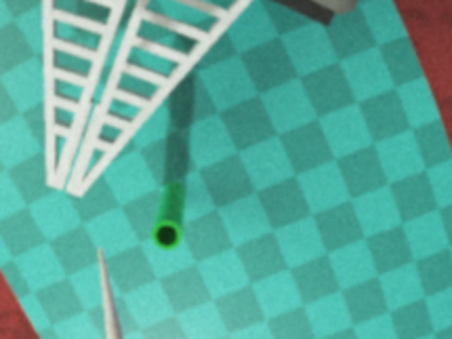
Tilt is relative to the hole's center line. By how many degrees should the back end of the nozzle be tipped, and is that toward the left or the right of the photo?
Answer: 21°, toward the left.
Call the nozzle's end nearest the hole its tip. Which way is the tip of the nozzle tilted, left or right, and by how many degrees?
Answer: Left, 21 degrees
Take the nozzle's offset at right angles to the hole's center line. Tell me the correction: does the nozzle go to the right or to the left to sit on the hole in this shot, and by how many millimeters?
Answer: To the right, 19.1 millimeters
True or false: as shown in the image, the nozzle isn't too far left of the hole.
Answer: False
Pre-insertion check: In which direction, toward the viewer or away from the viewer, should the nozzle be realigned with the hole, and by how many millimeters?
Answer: Away from the viewer, 2.0 mm
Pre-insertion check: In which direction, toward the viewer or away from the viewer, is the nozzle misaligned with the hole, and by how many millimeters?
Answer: Toward the viewer, 2.0 mm
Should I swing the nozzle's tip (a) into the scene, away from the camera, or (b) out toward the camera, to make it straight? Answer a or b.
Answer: a
